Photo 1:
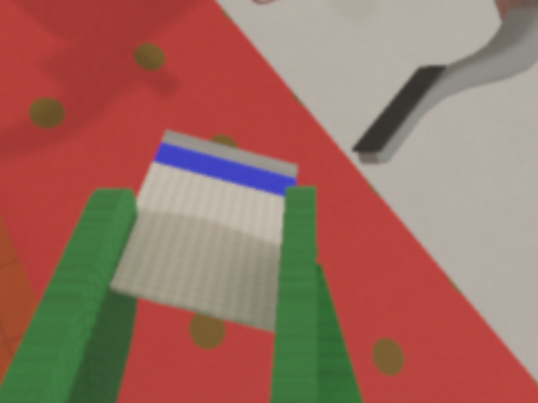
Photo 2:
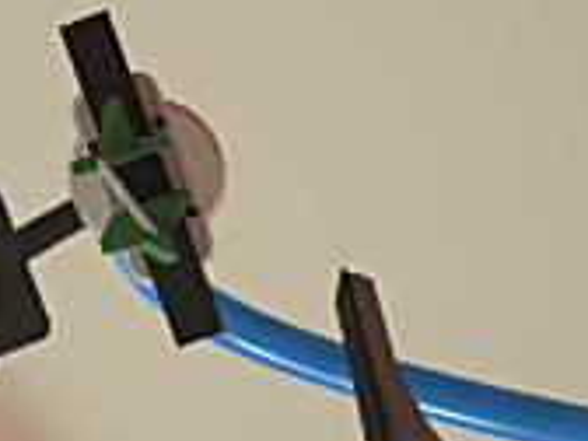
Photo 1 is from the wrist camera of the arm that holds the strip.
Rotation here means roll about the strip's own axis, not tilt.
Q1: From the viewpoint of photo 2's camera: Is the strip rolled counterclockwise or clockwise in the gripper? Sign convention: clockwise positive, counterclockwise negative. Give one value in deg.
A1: -16.4
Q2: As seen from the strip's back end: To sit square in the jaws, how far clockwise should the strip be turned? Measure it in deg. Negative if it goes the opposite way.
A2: -16.4
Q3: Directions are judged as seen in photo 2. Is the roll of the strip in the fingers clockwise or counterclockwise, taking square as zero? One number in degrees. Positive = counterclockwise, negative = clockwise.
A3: +16.4
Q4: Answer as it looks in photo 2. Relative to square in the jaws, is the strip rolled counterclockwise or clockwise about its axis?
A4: Counterclockwise
